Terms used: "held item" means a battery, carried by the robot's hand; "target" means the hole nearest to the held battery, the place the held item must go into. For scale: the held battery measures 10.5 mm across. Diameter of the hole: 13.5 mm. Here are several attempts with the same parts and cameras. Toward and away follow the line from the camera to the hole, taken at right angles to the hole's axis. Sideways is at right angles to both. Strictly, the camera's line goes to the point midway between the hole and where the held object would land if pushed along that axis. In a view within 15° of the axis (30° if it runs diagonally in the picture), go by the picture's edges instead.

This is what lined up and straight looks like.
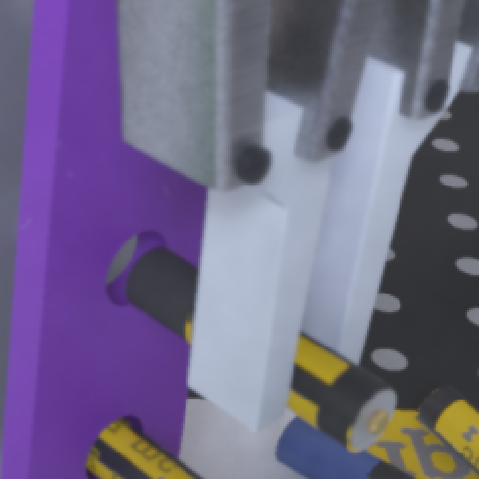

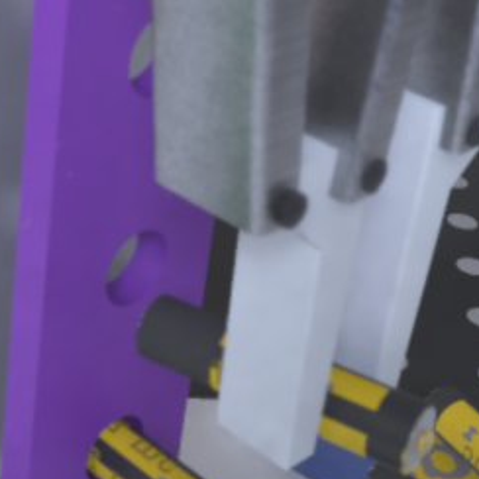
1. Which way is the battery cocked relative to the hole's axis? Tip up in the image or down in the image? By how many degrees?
9 degrees down
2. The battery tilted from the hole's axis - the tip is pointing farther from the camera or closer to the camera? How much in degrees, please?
7 degrees closer
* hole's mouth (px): (136, 268)
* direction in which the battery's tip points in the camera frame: [-0.80, -0.29, 0.53]

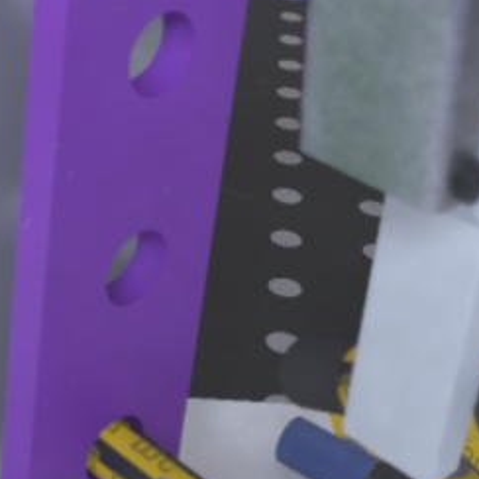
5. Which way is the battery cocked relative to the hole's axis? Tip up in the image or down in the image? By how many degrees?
15 degrees down
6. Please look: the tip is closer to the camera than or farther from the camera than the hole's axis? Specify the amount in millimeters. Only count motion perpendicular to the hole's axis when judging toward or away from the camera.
5 mm farther
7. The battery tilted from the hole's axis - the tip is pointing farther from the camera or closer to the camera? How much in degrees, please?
29 degrees farther
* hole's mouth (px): (136, 268)
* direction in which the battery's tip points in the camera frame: [-0.45, 0.06, 0.89]

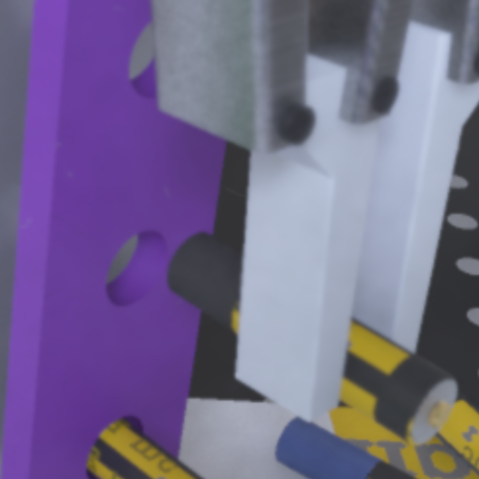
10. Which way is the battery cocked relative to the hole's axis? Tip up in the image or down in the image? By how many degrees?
0 degrees
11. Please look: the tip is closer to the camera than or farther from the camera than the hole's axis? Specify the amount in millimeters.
4 mm closer
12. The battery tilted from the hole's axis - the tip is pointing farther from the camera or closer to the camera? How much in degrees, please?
0 degrees
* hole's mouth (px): (136, 268)
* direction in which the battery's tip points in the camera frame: [-0.66, -0.39, 0.64]

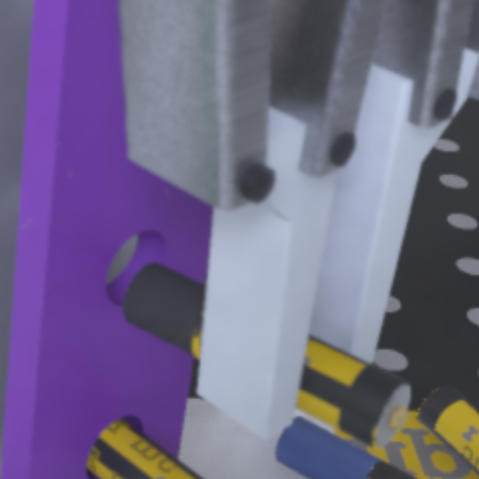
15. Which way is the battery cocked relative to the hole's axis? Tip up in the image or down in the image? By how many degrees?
6 degrees down
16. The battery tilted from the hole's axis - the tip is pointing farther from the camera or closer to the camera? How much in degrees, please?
6 degrees closer
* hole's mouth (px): (136, 268)
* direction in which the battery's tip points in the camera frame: [-0.76, -0.33, 0.55]

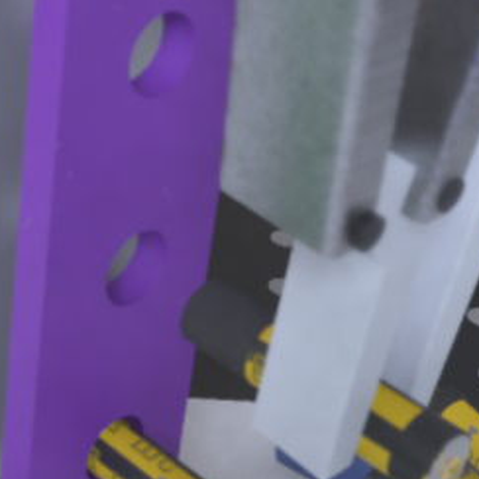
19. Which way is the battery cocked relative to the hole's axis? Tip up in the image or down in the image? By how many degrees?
0 degrees
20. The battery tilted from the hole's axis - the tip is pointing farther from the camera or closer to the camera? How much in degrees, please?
0 degrees
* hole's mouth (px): (136, 268)
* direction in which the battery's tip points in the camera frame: [-0.66, -0.39, 0.64]

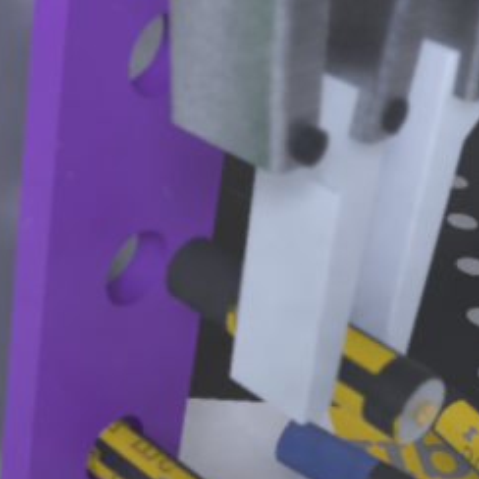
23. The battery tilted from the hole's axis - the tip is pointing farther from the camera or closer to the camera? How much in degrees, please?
2 degrees farther
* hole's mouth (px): (136, 268)
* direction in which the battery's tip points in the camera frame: [-0.63, -0.38, 0.67]

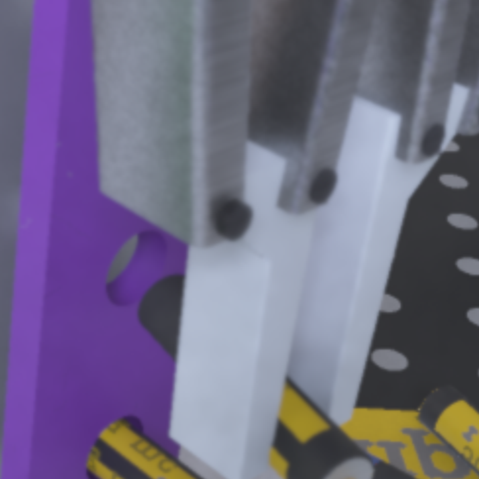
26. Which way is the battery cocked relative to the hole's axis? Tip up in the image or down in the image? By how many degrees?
10 degrees up
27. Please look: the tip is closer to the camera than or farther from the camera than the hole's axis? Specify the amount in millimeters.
2 mm farther
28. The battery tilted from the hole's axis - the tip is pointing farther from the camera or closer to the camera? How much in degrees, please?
8 degrees farther
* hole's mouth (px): (136, 268)
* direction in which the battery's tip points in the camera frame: [-0.48, -0.47, 0.74]
